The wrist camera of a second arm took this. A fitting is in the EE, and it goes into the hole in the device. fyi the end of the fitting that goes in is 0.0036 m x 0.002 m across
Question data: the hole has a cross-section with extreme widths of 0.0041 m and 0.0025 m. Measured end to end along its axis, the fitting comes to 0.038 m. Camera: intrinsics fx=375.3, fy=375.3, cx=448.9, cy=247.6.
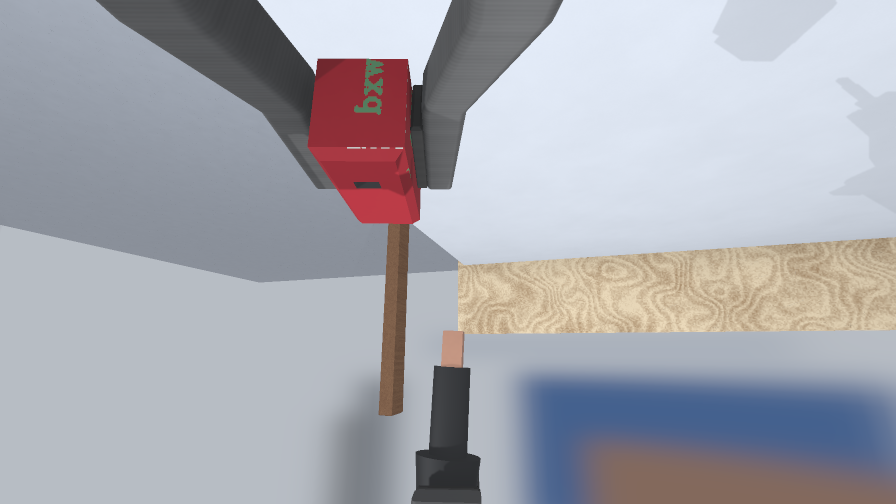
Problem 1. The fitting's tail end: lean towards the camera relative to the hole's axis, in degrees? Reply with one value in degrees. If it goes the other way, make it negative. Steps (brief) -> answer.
Leading end at [453, 331]
20 mm back along its center line: [447, 454]
If it were straight, that would be at [453, 454]
The difference has a component of 0.0 px away from the camera
At about 1.74 px/mm, that's 0.0 / 1.74 = 0.0 mm
Its tail end leans asin(0.0 / 20) = 0° that way
Final answer: 0
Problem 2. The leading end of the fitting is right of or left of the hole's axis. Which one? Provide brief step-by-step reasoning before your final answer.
Leading end at [453, 331], hole at [367, 185]
Gap along the axis ≈ 22.2 mm
Pushed straight in, it lands at [454, 214]
Its miss has a component of 86.3 px right
Scale that way ≈ 5.64 px/mm
Offset = 86.3 / 5.64 = 15.3 mm
Final answer: right
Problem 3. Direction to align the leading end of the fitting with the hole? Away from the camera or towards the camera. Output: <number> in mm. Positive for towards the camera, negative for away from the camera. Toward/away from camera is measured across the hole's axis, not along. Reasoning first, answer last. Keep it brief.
Leading end at [453, 331], hole at [367, 185]
Gap along the axis ≈ 22.2 mm
Pushed straight in, it lands at [454, 214]
Its miss has a component of 25.5 px away from the camera
Scale that way ≈ 2.13 px/mm
Offset = 25.5 / 2.13 = 12.0 mm
Final answer: 12.0
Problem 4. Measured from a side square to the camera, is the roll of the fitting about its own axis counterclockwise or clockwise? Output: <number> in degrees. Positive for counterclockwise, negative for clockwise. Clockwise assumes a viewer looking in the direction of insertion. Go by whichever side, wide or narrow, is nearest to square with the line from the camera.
11
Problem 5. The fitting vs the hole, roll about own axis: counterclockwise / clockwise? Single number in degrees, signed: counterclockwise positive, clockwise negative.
12
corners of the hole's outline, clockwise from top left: [353, 181], [379, 182], [381, 188], [356, 188]
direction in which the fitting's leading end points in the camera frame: [0.05, -0.96, 0.26]
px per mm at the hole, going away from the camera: 2.7
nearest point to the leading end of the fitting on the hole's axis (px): [358, 326]
